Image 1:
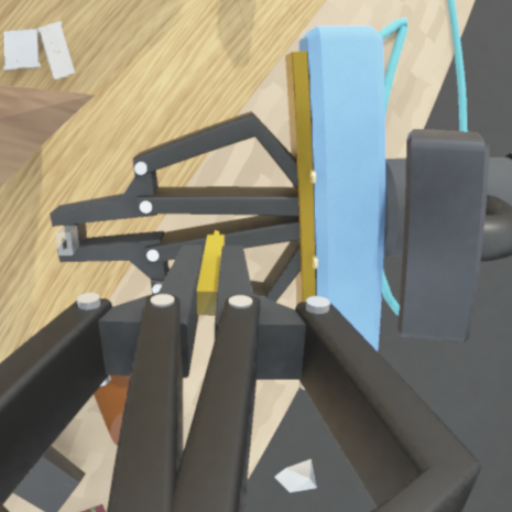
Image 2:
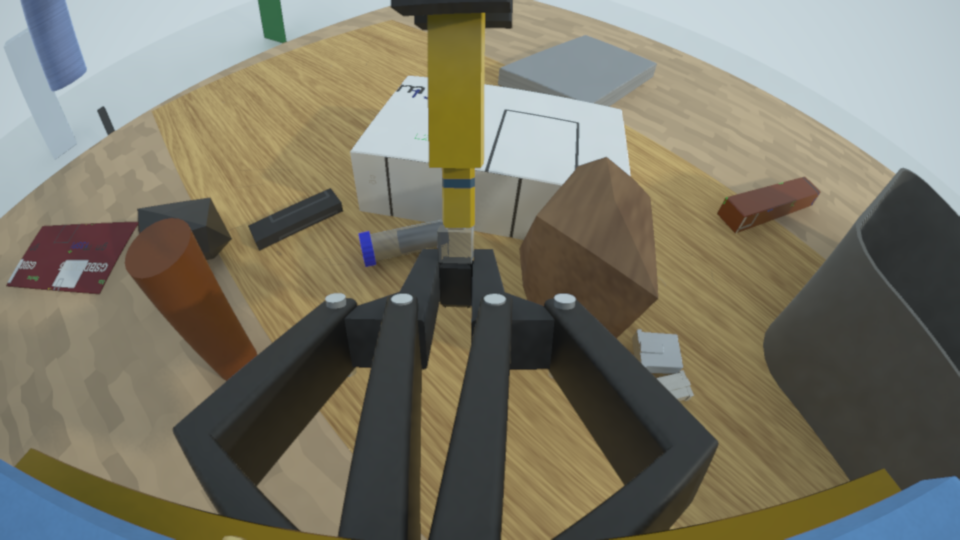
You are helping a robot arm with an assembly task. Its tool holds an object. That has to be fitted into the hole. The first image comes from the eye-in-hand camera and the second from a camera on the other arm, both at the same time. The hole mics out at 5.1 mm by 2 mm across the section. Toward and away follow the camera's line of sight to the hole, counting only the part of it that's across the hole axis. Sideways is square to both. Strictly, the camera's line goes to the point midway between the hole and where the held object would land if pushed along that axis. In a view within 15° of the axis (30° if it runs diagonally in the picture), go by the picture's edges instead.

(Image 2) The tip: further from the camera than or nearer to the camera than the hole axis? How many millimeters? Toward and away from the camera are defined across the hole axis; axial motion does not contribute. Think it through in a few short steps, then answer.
Image 2: tip at x=458, y=226, hole at x=455, y=228
Image 1: tip at x=216, y=236, hole at x=64, y=244
Let g be the gap along the axis, d the offset away from image 2's camera, and s the offset to the right in image 2
s ≈ 0.5 mm
In image 2 it looks 0.2 mm out along the axis: 0.95 g + 0.31 d = 0.2
In image 1 it looks 35.6 mm across the axis (right is positive): -0.6 d - 0.8 s = 35.6
Solving: g = 19.8 mm, d = -60.0 mm
So: 60.0 mm nearer
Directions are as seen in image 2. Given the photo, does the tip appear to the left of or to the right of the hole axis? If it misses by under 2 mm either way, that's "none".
none
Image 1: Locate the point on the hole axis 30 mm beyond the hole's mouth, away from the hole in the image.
x=38, y=274
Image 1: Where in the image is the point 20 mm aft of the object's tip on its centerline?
x=213, y=258
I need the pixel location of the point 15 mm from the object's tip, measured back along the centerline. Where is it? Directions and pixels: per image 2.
x=457, y=111
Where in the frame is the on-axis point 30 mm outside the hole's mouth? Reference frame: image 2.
x=453, y=119
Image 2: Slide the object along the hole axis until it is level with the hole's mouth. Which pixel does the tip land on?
x=461, y=354
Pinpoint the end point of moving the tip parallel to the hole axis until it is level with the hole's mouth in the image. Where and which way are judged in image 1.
x=217, y=219
